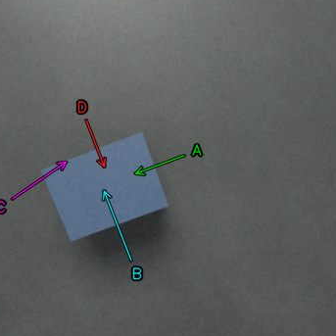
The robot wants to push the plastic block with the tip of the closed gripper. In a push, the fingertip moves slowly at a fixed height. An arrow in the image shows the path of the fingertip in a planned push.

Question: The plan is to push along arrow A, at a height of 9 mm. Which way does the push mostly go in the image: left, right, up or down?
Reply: left

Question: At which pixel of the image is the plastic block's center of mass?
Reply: (109, 184)

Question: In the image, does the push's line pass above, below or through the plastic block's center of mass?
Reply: Through it

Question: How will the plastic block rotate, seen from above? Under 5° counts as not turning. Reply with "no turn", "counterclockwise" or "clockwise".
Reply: no turn
